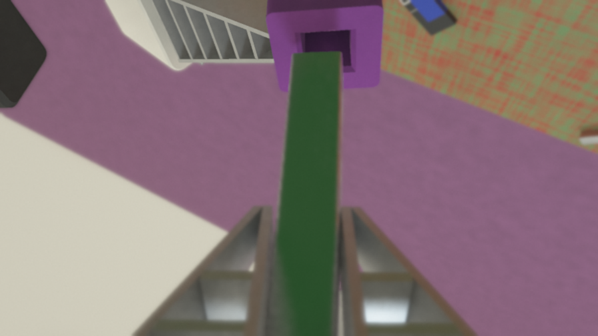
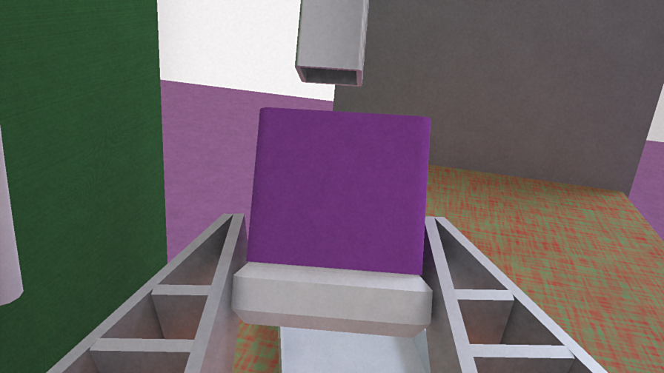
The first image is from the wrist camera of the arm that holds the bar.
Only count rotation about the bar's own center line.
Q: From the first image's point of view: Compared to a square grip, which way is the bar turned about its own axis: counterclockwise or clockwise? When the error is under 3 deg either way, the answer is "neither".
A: counterclockwise
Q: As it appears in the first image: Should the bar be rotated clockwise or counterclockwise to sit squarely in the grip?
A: clockwise
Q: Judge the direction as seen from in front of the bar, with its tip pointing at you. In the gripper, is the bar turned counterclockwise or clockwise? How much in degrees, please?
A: clockwise, 6 deg
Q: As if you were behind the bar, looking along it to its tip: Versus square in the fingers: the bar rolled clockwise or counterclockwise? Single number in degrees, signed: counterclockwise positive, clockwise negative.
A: +6
